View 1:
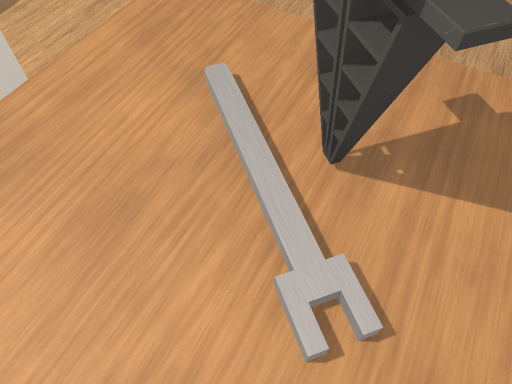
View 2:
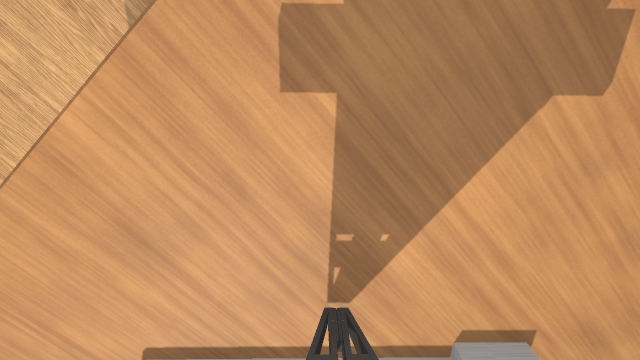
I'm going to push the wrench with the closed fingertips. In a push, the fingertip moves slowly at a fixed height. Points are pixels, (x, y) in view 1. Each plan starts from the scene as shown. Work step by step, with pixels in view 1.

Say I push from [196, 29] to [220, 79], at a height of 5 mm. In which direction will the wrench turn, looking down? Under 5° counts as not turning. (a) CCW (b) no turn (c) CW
Center of mass: [270, 187]
The line of the push goes through the center of mass.
That leaves almost no lever to turn it.
Answer: b

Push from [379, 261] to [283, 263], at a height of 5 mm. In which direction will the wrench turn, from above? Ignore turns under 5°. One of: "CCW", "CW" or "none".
Center of mass: [270, 187]
Looking along the push, its line passes 44 mm left of the center of mass.
Pushing on the left turns it clockwise.
Answer: CW

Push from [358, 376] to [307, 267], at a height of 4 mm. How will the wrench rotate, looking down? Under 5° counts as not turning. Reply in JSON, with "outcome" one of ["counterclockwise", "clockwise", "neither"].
Center of mass: [270, 187]
The line of the push goes through the center of mass.
That leaves almost no lever to turn it.
Answer: {"outcome": "neither"}

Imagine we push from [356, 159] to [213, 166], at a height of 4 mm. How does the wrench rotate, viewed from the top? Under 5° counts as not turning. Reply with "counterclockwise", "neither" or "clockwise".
Center of mass: [270, 187]
Looking along the push, its line passes 17 mm right of the center of mass.
Pushing on the right turns it counterclockwise.
Answer: counterclockwise

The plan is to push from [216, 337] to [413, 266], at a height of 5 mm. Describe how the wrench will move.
Center of mass: [270, 187]
Looking along the push, its line passes 66 mm right of the center of mass.
Pushing on the right turns it counterclockwise.
Answer: It slides, and turns counterclockwise by about 35° (seen from above).

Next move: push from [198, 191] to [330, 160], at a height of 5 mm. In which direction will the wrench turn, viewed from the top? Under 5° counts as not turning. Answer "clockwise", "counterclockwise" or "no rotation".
Center of mass: [270, 187]
Looking along the push, its line passes 8 mm left of the center of mass.
Pushing on the left turns it clockwise.
Answer: clockwise

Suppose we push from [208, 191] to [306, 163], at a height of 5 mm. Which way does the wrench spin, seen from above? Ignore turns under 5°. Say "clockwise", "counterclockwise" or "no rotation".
Center of mass: [270, 187]
Looking along the push, its line passes 9 mm left of the center of mass.
Pushing on the left turns it clockwise.
Answer: clockwise

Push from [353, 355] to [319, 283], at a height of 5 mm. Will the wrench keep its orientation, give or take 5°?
Center of mass: [270, 187]
Looking along the push, its line passes 2 mm right of the center of mass.
That leaves almost no lever to turn it.
Answer: Yes
